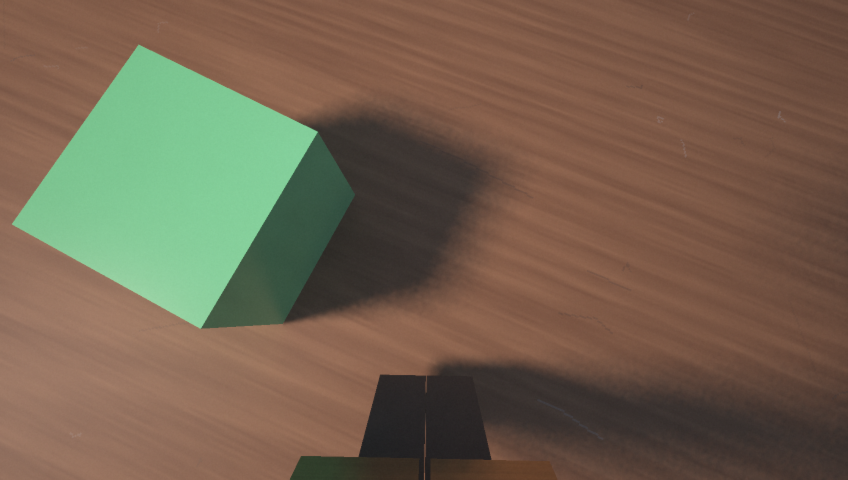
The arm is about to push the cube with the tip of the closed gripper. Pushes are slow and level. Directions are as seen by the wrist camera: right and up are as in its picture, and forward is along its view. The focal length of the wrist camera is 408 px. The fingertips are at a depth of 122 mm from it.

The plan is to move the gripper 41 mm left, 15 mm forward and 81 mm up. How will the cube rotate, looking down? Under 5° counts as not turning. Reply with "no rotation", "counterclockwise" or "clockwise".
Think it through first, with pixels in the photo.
The push goes from (425, 406) to (302, 147).
In the photo, it goes mostly up.
The center of mass is at (222, 206). Projected to the push's height, it's at (241, 216).
The push's line passes right of the center of mass.
Pushing up, right of the center of mass, turns it counterclockwise.
Answer: counterclockwise
